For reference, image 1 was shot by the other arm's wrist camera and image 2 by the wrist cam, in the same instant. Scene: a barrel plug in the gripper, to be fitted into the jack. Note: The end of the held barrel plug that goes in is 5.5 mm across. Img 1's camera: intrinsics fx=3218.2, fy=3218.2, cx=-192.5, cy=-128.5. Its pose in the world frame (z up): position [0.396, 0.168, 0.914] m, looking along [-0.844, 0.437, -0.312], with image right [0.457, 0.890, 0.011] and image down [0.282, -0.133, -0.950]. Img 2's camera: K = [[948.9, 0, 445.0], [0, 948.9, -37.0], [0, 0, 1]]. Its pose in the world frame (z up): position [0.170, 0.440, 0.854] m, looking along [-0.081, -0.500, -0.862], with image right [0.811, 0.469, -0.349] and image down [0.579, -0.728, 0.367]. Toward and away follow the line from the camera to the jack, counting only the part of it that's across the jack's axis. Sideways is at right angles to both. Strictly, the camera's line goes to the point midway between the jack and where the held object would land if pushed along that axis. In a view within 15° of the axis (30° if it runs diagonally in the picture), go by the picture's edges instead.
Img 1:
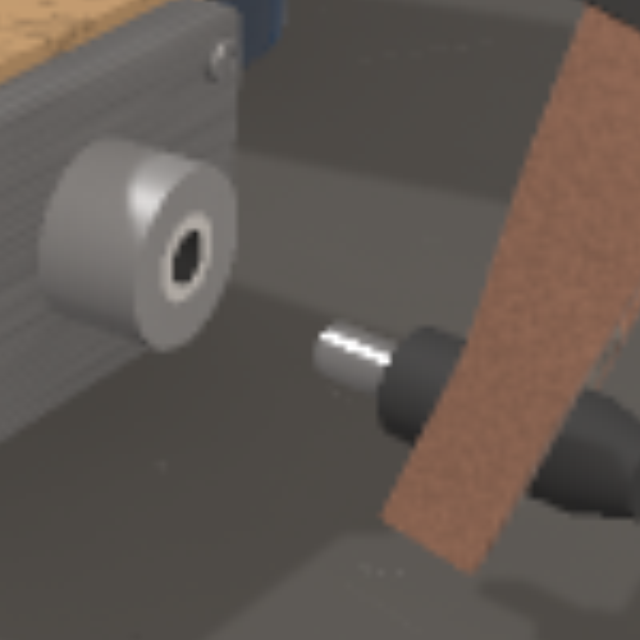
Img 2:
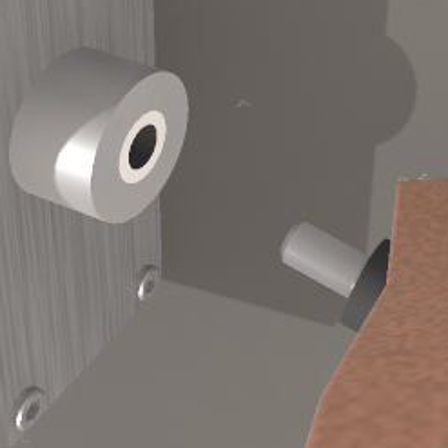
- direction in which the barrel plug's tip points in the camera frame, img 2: [-0.89, -0.40, 0.22]
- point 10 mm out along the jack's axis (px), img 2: [210, 170]
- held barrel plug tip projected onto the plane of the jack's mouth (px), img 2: [147, 188]
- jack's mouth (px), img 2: [143, 146]
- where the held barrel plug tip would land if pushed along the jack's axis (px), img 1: [149, 286]
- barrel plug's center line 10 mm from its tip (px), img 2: [358, 276]
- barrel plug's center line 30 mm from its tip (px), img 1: [577, 450]
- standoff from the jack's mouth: 21.0 mm
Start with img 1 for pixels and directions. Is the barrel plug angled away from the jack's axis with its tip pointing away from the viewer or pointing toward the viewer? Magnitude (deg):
away, 10 degrees
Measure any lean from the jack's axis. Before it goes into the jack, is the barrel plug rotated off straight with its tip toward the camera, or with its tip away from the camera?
It's rotated with its tip away from the camera.
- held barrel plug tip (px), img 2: [289, 238]
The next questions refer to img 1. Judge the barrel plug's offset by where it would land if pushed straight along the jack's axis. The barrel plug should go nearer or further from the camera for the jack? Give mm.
Further, 5.9 mm.
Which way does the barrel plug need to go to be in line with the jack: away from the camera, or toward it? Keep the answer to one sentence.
It needs to go away from the camera.
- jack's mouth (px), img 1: [187, 258]
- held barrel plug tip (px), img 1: [327, 346]
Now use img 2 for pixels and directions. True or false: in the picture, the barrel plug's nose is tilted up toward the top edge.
True
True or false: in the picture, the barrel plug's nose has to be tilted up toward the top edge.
False
